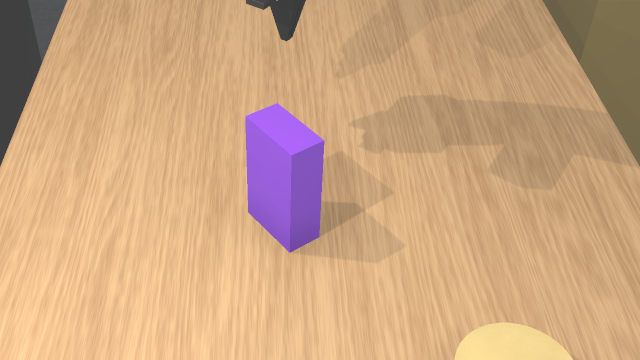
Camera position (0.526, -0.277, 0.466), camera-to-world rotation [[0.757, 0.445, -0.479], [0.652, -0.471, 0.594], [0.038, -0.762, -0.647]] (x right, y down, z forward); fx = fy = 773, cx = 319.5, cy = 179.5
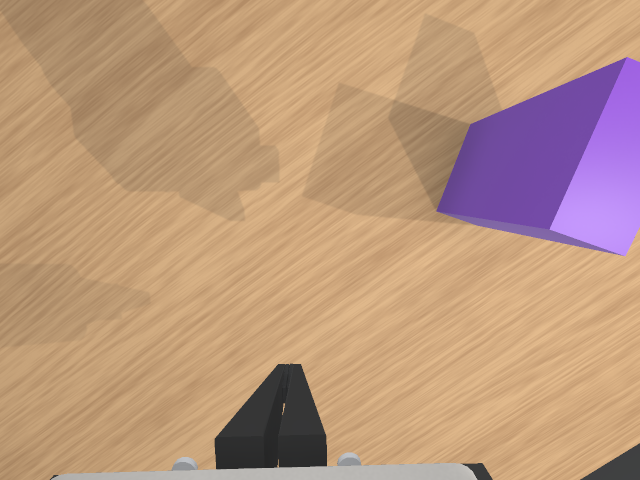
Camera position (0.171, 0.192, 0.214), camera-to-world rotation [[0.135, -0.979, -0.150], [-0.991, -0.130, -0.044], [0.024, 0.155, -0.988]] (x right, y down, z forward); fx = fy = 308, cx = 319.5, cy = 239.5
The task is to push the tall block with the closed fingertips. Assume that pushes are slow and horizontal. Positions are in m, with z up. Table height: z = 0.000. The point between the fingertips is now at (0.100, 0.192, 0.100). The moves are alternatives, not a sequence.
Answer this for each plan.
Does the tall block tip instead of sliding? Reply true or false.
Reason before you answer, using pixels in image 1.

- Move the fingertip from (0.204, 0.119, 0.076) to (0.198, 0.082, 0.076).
Center of mass: (283, 178)
Path: (319, 141) to (284, 158)
The push is 0.076 m up, and the edge of the base is 0.016 m past the center of mass.
Tipping takes table friction over about 0.2, and most tables have more.
Answer: true

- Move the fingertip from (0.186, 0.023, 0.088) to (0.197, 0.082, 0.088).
Center of mass: (283, 178)
Path: (219, 173) to (283, 145)
The push is 0.088 m up, and the edge of the base is 0.016 m past the center of mass.
Tipping takes table friction over about 0.2, and most tables have more.
Answer: true
